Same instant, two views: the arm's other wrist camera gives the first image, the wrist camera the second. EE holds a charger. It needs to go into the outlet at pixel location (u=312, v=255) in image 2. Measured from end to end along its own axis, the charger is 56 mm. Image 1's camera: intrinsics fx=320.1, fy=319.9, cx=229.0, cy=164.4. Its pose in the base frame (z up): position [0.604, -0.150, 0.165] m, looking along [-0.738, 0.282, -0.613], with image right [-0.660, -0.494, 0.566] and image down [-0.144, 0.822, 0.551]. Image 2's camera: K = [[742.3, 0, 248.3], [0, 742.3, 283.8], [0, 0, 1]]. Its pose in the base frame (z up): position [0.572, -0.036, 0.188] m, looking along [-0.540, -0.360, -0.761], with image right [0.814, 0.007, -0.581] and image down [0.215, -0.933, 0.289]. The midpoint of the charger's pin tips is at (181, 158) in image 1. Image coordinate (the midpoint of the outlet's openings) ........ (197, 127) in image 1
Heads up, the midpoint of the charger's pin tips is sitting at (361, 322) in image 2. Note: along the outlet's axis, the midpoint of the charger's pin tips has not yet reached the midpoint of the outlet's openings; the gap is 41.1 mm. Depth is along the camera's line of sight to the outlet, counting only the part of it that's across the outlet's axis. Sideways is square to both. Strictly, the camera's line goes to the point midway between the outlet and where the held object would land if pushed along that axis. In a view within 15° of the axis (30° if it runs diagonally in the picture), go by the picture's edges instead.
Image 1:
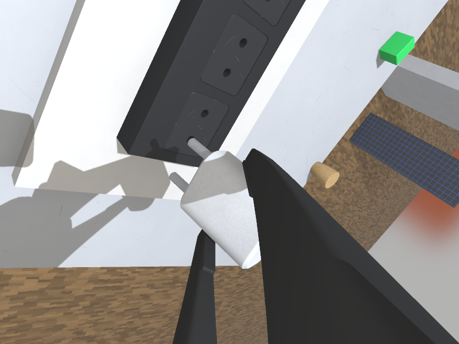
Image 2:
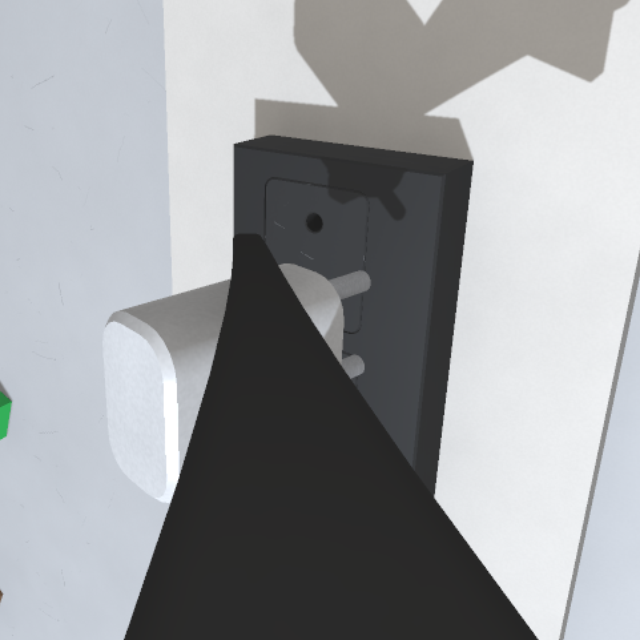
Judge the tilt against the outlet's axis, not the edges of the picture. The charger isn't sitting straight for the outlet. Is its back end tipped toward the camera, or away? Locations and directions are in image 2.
Away

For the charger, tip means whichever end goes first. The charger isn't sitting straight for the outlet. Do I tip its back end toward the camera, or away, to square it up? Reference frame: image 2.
Toward

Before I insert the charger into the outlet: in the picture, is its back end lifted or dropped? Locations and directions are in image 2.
Lifted

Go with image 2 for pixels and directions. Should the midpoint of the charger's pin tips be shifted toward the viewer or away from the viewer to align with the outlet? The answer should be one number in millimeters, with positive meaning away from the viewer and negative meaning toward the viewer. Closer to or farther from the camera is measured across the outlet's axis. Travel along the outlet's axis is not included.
31

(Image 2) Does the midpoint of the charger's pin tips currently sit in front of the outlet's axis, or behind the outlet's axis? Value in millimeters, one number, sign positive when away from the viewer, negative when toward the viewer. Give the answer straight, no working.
-31
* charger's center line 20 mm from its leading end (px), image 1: (210, 184)
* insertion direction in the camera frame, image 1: [-0.57, -0.55, 0.61]
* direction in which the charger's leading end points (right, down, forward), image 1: [-0.70, -0.57, 0.42]
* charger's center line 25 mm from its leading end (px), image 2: (272, 357)
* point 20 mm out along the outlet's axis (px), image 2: (272, 275)
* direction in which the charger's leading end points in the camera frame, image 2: [0.76, -0.22, 0.61]
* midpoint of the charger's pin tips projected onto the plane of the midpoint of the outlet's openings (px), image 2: (437, 269)
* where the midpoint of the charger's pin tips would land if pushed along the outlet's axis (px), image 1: (145, 117)
